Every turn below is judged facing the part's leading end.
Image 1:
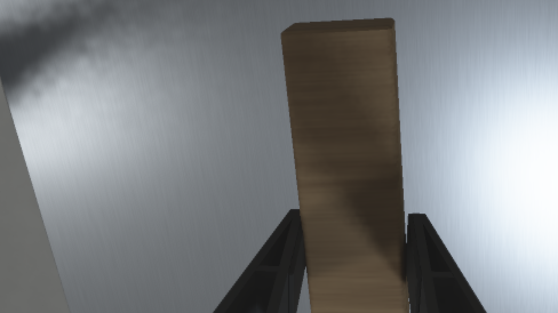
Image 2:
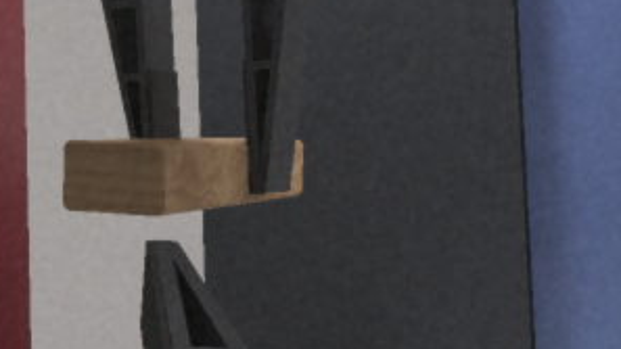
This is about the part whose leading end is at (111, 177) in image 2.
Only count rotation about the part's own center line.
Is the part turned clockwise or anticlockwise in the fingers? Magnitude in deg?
Clockwise, 4.7°
